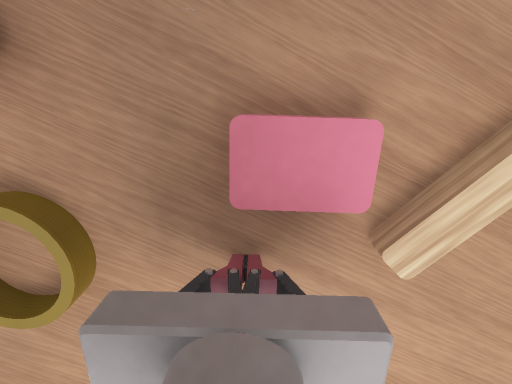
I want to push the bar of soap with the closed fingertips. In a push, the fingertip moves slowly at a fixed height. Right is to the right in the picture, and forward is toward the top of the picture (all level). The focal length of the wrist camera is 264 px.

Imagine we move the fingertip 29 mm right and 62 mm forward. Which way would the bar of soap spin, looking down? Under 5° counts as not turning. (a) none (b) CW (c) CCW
a
